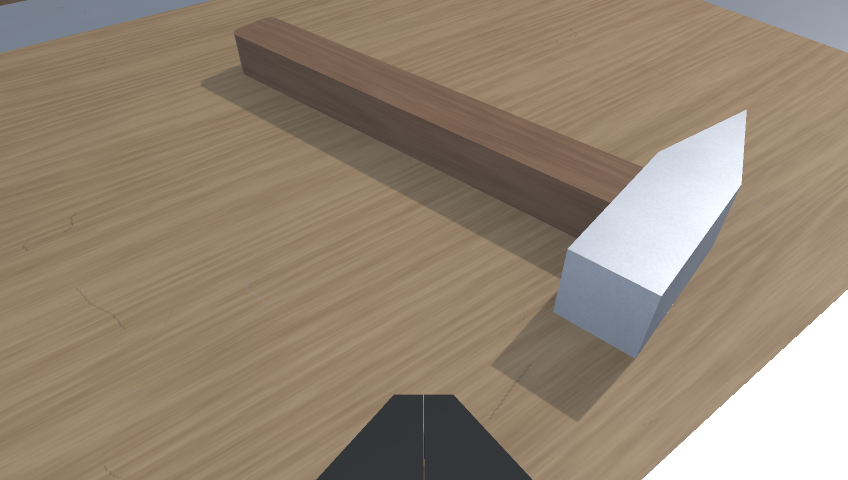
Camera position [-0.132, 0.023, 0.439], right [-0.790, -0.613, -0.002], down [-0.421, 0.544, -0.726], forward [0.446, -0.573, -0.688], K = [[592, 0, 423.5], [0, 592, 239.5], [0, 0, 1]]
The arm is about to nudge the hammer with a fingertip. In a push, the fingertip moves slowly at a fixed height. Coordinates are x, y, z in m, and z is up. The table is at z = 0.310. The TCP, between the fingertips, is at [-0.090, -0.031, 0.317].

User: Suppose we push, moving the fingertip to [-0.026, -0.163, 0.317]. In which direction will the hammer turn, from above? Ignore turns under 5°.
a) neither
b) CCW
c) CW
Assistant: c
